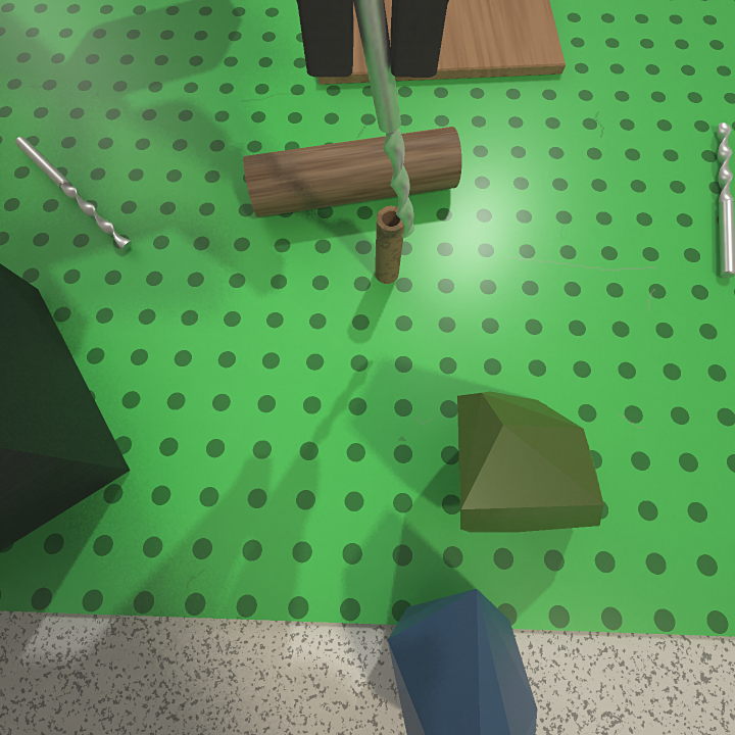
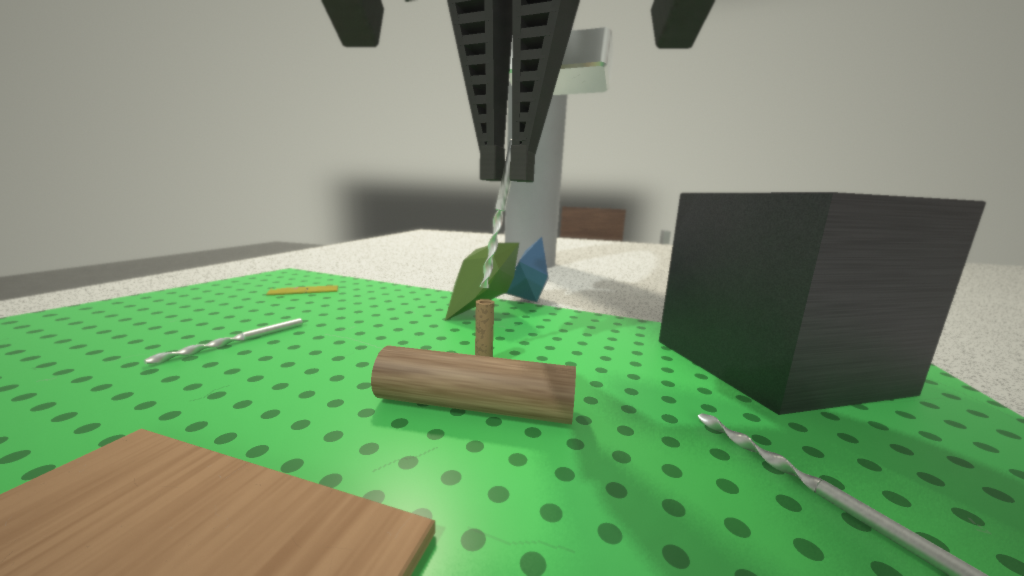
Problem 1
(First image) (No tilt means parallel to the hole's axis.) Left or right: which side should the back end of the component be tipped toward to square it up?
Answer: Right
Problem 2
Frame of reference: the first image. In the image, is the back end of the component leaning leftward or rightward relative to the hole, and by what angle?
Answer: Leftward, 10°
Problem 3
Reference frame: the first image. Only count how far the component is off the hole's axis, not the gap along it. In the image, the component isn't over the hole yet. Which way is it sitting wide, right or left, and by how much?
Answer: Right, 5 mm
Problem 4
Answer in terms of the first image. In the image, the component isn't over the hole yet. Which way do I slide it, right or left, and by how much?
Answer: Left, 5 mm
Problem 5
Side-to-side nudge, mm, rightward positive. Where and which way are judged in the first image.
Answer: -5 mm
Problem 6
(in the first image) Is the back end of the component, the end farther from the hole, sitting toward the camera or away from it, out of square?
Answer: Toward the camera
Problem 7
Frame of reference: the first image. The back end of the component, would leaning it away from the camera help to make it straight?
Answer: Yes
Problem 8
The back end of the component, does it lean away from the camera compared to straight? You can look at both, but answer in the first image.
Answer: No
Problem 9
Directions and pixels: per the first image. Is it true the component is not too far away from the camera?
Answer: Yes
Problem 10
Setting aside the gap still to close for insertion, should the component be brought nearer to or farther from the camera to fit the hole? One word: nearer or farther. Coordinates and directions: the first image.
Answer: farther
